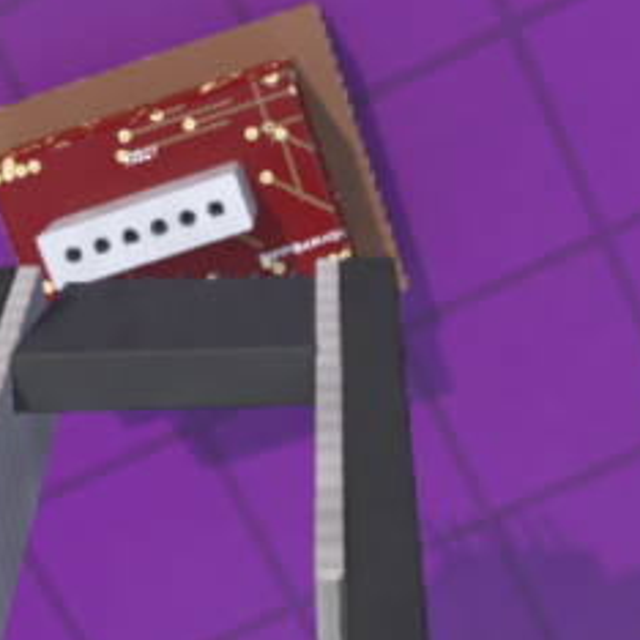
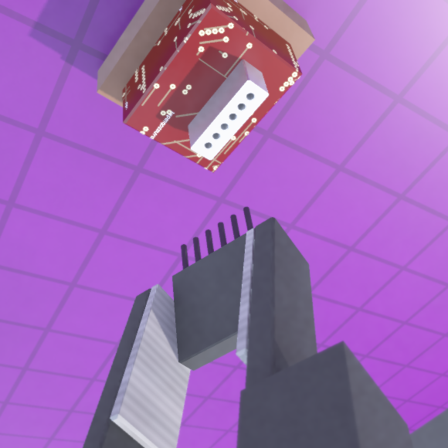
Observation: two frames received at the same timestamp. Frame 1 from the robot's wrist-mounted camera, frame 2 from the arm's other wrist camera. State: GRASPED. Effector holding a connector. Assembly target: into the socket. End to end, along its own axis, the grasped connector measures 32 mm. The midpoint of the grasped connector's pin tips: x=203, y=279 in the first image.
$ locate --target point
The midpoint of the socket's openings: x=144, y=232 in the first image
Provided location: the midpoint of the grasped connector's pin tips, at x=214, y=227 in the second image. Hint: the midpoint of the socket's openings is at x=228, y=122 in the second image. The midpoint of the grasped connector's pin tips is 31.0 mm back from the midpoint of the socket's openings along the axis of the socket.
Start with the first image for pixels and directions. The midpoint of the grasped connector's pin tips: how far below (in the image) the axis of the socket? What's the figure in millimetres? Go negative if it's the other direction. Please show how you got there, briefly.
Tip at x=203, y=279, socket at x=144, y=232
Gap along the axis ≈ 31.0 mm
Pushed straight in, it lands at x=227, y=217
Its miss has a component of 14.9 px toward the top of the picture
Scale that way ≈ 8.53 px/mm
Offset = 14.9 / 8.53 = 1.7 mm
Final answer: -1.7
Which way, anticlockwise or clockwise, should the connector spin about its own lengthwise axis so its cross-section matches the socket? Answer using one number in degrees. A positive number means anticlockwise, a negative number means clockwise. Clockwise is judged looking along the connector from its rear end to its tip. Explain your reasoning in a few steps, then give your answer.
Across its tip, its midline runs from x=105, y=282 to x=301, y=276
Matched to the socket, that would run from x=111, y=309 to x=296, y=249
So it's rolled about 17° clockwise
Final answer: 17
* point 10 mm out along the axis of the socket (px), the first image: x=132, y=250
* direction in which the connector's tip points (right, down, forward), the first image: [-0.01, -0.26, 0.97]
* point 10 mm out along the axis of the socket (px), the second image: x=233, y=145
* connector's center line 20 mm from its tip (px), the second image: x=224, y=295
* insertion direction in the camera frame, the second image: [-0.19, -0.75, 0.64]
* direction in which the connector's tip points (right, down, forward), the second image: [-0.19, -0.75, 0.64]
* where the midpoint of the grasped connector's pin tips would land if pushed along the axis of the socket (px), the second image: x=201, y=146
